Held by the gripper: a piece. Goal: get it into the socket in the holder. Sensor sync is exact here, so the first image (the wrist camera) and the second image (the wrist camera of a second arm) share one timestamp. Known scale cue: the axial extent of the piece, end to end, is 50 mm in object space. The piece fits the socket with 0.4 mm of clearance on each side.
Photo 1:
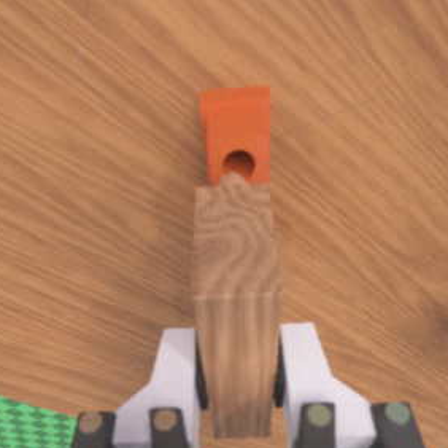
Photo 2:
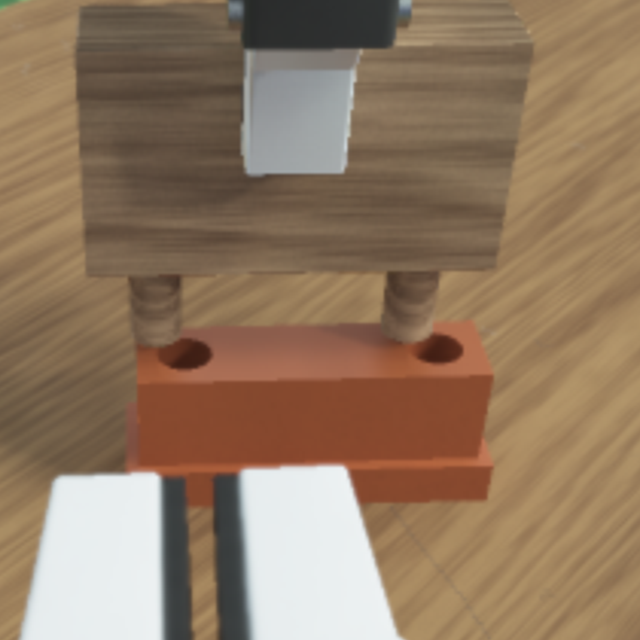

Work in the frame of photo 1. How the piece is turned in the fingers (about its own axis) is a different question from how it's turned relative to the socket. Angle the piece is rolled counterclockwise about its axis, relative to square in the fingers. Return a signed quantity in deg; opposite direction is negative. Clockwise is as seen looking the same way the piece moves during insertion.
0
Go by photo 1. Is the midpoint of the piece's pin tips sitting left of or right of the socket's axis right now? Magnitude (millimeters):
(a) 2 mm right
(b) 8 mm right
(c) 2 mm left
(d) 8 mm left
c
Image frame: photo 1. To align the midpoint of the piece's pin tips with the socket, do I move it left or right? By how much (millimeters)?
2 mm right
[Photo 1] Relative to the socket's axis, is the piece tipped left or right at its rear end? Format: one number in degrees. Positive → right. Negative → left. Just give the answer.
0
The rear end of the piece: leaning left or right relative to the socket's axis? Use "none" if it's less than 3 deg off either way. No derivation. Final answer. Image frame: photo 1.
none
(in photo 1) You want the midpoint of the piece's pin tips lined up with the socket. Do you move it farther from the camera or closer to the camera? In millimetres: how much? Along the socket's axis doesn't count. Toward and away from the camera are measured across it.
4 mm closer
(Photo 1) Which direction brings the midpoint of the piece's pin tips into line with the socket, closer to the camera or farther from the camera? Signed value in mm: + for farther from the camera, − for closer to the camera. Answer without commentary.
-4
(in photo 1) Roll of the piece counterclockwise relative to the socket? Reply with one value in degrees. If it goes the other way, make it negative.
-1
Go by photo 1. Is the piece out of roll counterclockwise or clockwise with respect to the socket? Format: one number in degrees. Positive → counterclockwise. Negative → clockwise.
-1
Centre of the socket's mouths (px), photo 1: [241, 227]
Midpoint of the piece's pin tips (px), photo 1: [234, 243]
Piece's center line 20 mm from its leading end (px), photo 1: [236, 291]
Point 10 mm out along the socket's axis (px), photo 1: [243, 249]
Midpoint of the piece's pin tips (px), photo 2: [280, 333]
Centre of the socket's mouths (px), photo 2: [310, 351]
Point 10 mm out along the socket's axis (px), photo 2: [314, 296]
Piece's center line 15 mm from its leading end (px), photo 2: [285, 250]
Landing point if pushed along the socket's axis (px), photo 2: [280, 343]
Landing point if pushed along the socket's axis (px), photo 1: [234, 239]
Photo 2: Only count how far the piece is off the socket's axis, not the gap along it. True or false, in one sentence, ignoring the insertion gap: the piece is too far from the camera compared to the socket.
True, it is too far from the camera.
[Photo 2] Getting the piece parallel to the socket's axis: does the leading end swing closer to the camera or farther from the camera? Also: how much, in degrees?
0 deg
